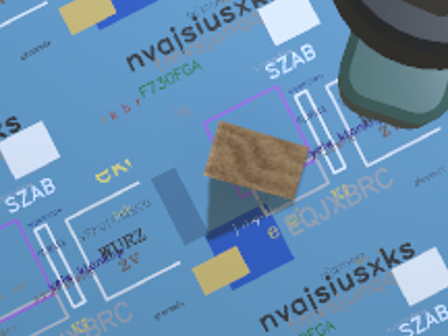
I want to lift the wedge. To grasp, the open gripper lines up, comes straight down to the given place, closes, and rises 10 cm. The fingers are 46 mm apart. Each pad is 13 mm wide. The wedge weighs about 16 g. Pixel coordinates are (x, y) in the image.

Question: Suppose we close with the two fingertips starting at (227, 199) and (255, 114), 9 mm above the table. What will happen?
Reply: It's held firmly, and lifts cleanly.
